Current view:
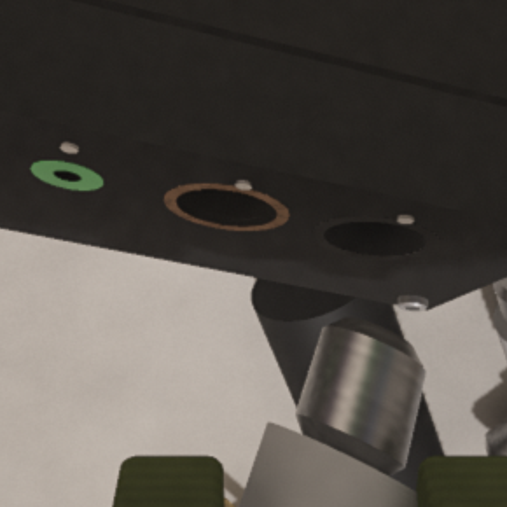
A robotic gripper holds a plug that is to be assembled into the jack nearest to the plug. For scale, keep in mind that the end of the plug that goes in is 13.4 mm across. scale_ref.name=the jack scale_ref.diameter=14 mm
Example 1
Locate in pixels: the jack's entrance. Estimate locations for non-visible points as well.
(374, 239)

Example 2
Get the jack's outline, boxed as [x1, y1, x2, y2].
[323, 221, 426, 255]

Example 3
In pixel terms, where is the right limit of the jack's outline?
(426, 242)

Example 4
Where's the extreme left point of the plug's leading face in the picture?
(342, 320)

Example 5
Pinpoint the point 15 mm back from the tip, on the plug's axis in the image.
(340, 470)

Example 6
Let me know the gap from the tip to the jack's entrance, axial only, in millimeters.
11.6 mm

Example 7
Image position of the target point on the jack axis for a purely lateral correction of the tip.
(374, 332)

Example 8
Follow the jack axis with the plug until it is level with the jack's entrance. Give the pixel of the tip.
(377, 241)

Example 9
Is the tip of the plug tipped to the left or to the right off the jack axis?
right

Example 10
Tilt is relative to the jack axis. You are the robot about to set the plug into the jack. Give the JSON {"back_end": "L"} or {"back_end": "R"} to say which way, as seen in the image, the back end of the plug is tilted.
{"back_end": "L"}

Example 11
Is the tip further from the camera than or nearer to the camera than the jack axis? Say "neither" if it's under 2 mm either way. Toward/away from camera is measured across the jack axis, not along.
neither
